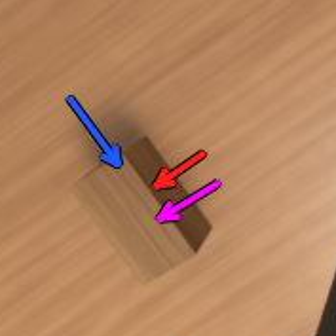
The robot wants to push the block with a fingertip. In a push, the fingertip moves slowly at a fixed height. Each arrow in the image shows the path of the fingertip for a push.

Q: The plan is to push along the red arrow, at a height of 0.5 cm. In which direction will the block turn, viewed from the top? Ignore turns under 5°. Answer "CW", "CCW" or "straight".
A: CCW
